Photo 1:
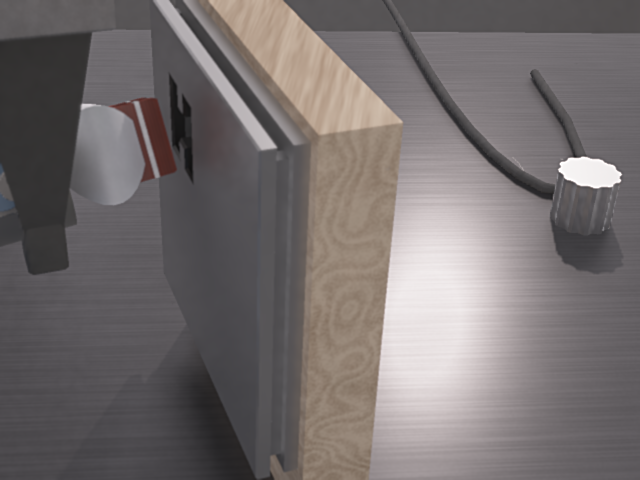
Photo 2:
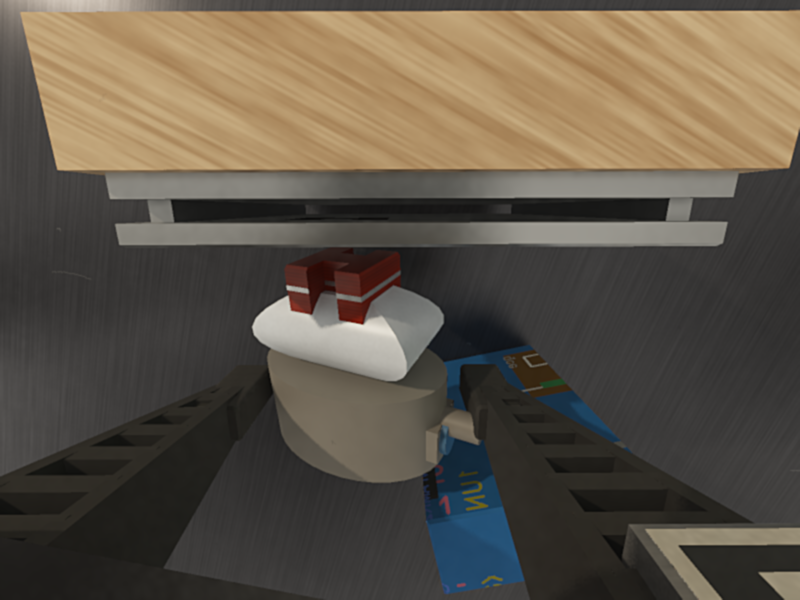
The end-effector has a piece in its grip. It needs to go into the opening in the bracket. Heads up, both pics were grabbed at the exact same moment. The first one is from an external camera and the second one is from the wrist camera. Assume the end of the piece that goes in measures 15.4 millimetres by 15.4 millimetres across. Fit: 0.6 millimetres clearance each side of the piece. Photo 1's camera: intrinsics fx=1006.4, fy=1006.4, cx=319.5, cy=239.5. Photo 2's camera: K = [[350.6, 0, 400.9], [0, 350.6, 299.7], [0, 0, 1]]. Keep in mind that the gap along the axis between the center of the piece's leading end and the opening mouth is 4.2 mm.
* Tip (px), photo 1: (161, 133)
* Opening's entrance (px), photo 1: (181, 128)
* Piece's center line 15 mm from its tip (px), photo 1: (90, 152)
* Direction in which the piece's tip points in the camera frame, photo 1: [0.92, -0.29, 0.26]
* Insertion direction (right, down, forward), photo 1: [0.93, -0.17, 0.33]
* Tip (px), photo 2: (344, 257)
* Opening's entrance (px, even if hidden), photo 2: (343, 235)
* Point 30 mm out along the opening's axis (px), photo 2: (349, 385)
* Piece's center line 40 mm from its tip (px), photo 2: (359, 426)
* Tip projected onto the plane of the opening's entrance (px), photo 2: (343, 235)
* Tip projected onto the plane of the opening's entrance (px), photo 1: (181, 130)
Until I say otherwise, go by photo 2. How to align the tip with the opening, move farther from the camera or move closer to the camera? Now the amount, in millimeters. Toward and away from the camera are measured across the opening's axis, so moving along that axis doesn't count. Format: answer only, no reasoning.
Closer, 1 mm
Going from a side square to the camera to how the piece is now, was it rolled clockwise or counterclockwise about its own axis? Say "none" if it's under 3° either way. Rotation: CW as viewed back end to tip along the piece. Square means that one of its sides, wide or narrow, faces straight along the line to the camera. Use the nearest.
Counterclockwise
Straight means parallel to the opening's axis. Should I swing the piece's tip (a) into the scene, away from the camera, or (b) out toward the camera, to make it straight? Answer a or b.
a
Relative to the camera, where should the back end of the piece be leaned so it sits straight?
Toward the camera
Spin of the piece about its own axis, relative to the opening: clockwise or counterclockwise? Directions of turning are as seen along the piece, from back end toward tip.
Counterclockwise
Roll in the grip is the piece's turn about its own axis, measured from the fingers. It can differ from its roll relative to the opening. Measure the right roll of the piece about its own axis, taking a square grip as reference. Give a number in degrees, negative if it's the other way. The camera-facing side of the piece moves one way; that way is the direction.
-25
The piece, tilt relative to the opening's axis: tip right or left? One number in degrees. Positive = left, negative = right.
2
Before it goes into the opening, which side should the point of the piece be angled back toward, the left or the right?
It should be angled back toward the right.
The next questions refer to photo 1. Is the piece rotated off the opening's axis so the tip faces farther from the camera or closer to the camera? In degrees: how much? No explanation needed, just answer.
Closer, 3°
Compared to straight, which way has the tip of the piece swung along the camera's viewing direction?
Toward the camera
